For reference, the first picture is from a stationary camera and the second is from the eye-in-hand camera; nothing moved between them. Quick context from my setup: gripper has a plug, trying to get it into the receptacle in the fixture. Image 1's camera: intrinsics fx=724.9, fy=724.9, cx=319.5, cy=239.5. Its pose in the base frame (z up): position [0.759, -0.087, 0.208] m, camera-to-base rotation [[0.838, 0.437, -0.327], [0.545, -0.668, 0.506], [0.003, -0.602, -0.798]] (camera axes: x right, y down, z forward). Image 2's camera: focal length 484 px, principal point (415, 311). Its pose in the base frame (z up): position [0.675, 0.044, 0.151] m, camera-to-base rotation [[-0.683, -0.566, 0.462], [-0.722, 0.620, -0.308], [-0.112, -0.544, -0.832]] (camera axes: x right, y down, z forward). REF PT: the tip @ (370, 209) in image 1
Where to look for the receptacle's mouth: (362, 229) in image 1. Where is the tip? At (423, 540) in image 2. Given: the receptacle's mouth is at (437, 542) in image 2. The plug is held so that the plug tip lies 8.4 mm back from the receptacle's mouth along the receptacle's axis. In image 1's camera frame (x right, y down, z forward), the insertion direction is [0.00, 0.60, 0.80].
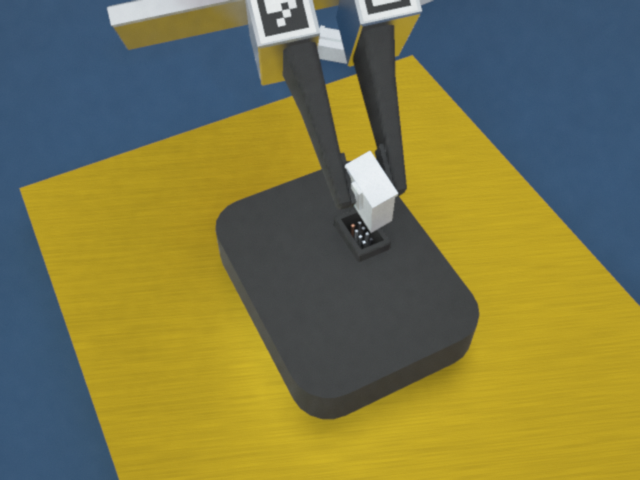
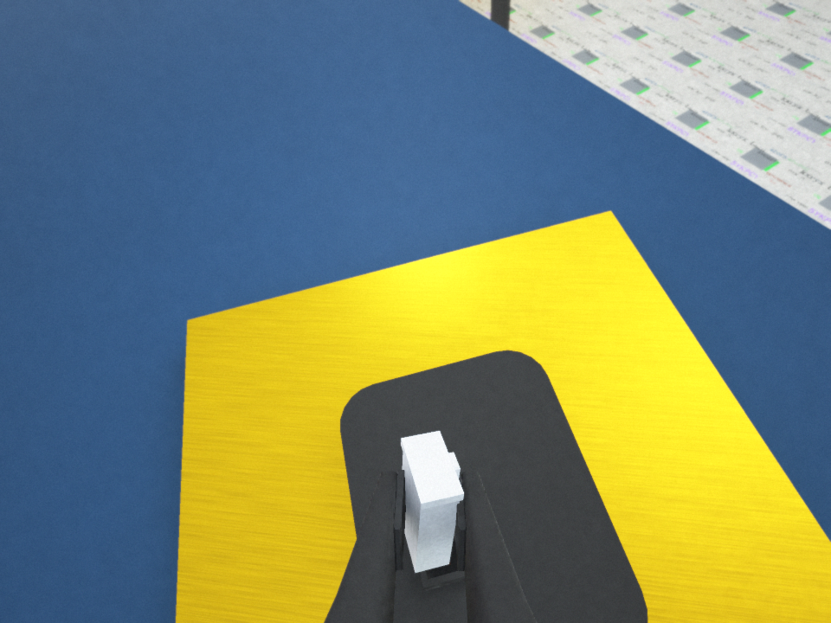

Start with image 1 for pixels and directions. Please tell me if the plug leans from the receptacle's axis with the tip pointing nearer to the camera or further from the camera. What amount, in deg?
22° further

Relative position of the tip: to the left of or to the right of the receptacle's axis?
right

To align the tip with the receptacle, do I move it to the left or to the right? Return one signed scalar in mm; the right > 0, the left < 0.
-2.1

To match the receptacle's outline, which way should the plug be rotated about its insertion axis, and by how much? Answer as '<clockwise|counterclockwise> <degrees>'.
clockwise 3

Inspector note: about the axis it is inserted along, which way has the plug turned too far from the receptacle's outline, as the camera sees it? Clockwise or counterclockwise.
counterclockwise

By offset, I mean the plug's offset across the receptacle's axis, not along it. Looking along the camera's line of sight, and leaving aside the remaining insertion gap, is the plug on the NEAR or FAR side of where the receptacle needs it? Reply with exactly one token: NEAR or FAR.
FAR

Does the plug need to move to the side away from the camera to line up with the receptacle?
No

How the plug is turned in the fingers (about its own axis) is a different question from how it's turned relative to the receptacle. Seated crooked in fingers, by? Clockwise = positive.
-16°

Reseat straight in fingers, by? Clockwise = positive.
+16°
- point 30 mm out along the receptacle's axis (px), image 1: (367, 164)
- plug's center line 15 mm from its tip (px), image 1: (370, 193)
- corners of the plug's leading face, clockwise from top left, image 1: (349, 198), (370, 186), (391, 220), (371, 233)
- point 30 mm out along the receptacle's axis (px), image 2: (425, 518)
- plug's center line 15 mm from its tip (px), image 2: (427, 501)
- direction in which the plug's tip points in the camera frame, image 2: [-0.04, 0.80, 0.60]
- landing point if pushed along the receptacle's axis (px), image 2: (427, 545)
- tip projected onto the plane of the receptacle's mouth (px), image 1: (369, 226)

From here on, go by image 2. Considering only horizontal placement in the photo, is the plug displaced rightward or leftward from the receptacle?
It's displaced leftward.

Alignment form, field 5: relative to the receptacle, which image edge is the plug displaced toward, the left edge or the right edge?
Left edge

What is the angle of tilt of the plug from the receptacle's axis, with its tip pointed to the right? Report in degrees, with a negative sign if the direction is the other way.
-8

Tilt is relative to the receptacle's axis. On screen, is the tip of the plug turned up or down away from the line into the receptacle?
down

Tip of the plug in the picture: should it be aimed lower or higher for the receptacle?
higher
